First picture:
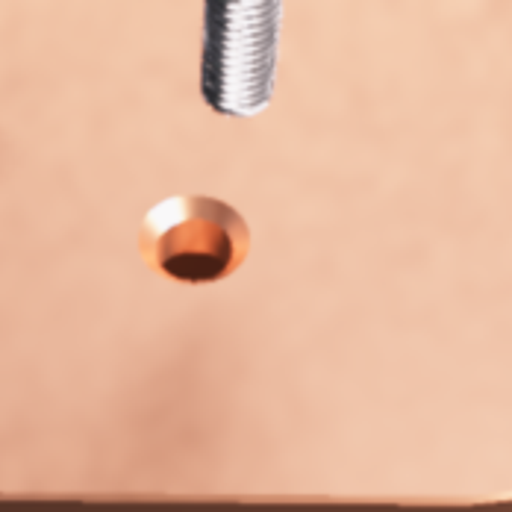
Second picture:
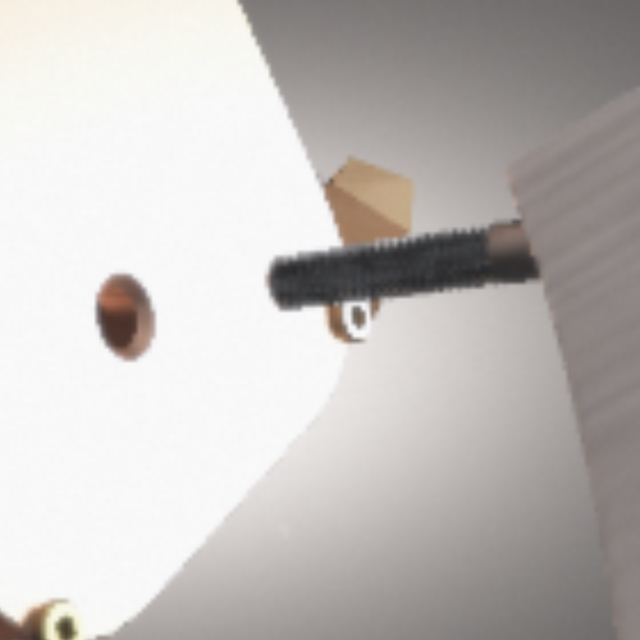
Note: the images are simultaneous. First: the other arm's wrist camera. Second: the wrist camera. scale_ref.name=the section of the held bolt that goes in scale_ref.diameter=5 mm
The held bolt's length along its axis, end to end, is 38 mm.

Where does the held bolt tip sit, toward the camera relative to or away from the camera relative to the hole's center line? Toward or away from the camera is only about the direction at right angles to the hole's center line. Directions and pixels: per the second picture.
Away
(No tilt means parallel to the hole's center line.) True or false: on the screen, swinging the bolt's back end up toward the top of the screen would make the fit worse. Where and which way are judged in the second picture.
False
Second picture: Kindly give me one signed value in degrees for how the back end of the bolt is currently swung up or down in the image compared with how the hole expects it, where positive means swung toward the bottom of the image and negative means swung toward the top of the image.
+2°
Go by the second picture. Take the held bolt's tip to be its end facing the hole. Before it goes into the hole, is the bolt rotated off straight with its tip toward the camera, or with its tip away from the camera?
It's rotated with its tip toward the camera.
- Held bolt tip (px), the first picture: (236, 89)
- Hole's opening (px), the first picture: (194, 239)
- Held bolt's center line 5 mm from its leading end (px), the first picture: (240, 35)
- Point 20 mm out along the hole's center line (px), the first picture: (198, 36)
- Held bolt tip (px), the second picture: (281, 283)
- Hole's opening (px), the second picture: (125, 316)
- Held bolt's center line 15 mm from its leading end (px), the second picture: (437, 262)
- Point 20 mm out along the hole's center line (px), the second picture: (306, 286)
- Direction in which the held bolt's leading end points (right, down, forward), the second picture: [-0.71, 0.13, 0.70]
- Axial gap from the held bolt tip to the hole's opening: 15.7 mm
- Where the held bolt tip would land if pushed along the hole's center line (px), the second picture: (142, 307)
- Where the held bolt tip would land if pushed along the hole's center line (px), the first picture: (229, 244)
